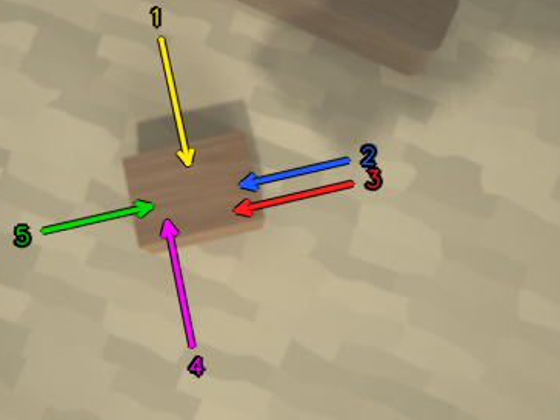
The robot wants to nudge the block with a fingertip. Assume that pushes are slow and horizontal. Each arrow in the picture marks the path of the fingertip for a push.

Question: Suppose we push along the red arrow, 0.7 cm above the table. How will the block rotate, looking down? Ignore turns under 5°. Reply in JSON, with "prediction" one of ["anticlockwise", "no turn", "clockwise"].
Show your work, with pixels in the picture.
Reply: The push goes from (351, 183) to (236, 210).
In the picture, it goes mostly left.
The center of mass is at (196, 195).
The push's line passes below the center of mass.
Pushing left, below the center of mass, turns it clockwise.
Answer: {"prediction": "clockwise"}
